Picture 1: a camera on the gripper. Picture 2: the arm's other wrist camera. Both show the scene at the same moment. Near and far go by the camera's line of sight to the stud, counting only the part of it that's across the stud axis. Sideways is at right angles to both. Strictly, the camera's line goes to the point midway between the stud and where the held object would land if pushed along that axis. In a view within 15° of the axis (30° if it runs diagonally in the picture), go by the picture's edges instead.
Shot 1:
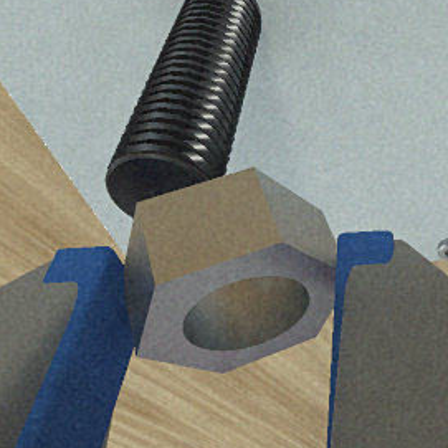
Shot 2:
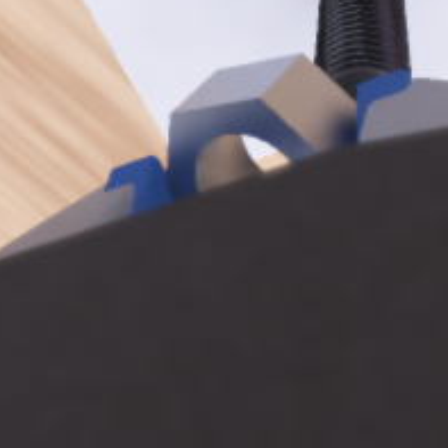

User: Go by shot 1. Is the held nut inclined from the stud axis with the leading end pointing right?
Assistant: no
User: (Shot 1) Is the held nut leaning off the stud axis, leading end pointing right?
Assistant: no
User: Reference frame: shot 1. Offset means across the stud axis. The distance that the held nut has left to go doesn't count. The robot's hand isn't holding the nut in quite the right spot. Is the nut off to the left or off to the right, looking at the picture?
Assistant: It's off to the right.
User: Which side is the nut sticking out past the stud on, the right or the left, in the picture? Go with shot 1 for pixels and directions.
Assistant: right
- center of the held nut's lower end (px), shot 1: [225, 241]
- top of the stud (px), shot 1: [161, 196]
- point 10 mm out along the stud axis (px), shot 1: [137, 264]
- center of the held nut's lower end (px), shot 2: [292, 138]
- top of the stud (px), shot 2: [362, 115]
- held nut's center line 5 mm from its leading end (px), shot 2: [272, 162]
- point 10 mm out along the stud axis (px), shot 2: [363, 163]
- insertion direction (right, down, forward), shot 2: [0.02, -0.45, 0.89]
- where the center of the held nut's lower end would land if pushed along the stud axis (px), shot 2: [295, 116]
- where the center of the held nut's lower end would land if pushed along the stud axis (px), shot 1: [232, 209]
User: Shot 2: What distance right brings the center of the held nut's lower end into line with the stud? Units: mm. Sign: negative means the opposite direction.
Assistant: +8
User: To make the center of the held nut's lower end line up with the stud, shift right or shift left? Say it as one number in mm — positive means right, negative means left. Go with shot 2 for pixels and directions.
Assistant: +8
